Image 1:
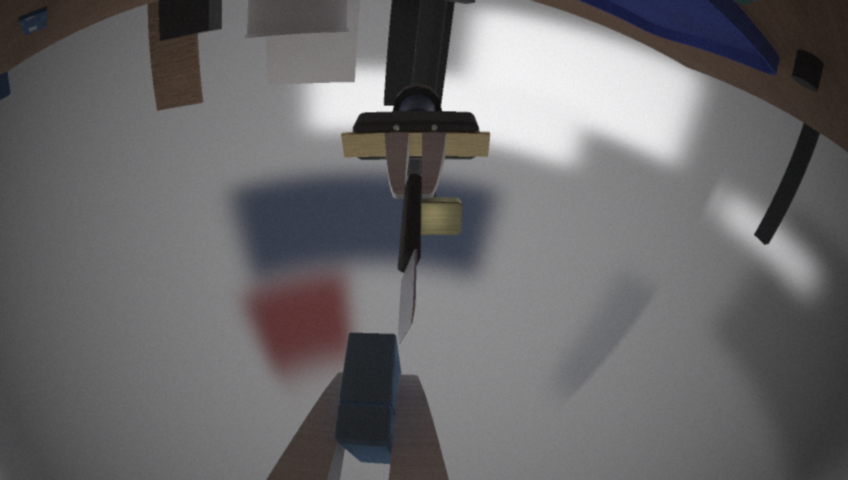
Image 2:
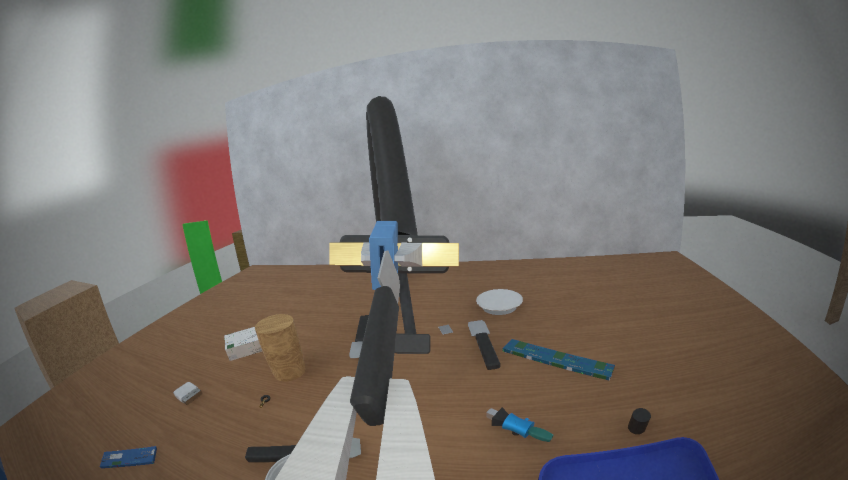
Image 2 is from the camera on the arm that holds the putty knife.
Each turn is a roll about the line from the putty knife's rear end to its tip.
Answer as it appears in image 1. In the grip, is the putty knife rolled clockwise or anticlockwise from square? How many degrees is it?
18.1° clockwise
